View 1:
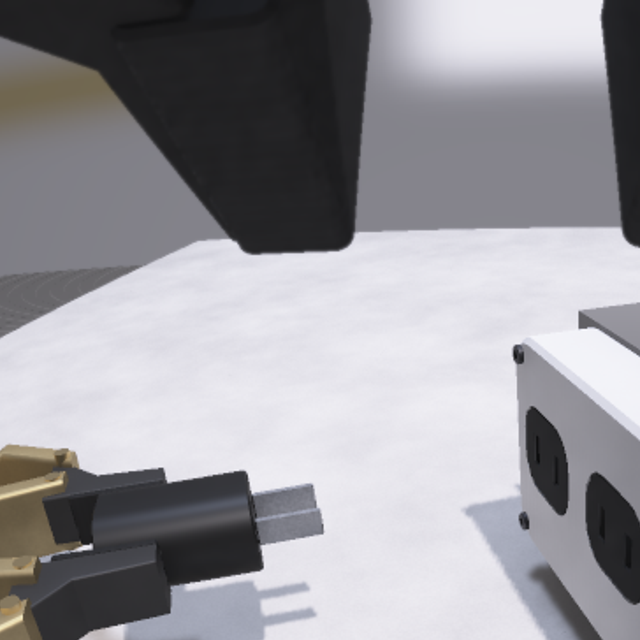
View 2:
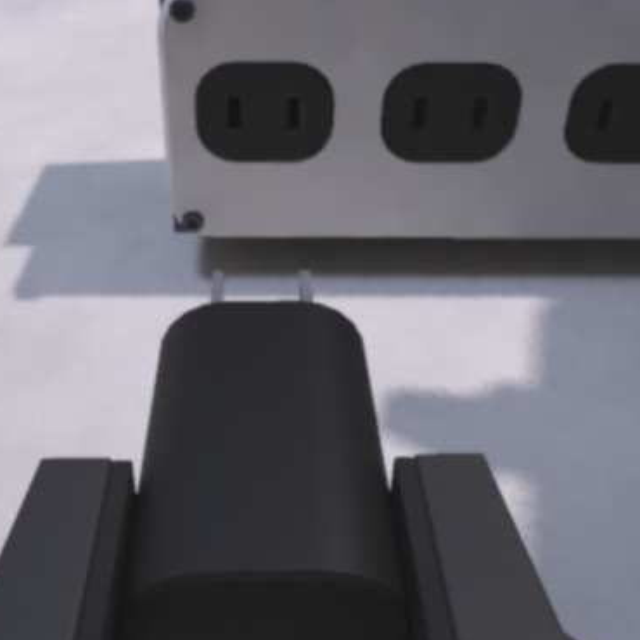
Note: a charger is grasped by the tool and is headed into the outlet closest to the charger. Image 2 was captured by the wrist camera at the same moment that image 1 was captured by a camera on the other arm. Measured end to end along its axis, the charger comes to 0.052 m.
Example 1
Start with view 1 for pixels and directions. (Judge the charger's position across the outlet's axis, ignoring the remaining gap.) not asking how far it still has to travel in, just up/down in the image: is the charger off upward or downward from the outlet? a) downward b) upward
a

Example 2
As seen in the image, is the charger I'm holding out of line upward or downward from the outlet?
downward

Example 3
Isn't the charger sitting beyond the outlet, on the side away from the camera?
Yes

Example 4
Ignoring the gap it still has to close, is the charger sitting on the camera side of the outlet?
No
